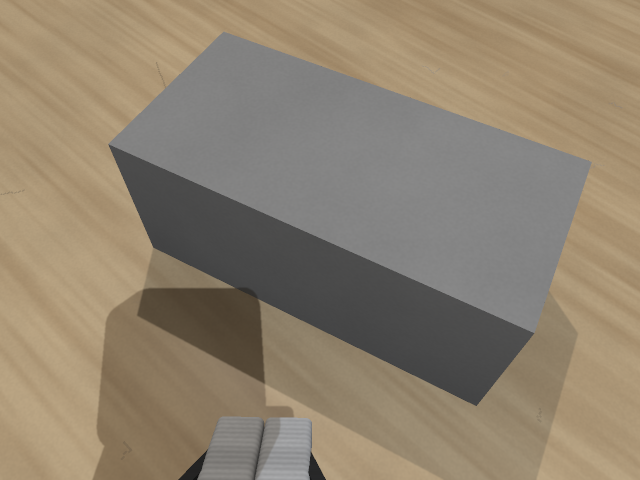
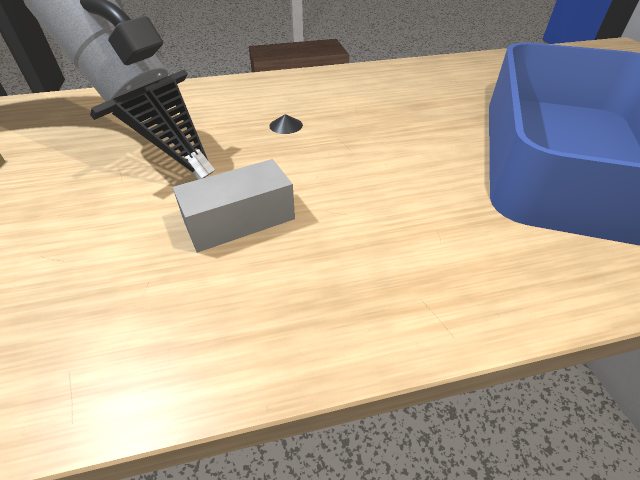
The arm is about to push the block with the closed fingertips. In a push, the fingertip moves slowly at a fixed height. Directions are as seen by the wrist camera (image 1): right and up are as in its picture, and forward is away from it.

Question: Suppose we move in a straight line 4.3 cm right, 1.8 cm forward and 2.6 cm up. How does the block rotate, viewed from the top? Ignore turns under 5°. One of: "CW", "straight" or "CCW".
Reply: CCW

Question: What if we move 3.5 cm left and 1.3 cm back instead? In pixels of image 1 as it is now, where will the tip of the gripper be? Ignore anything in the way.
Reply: (56, 463)
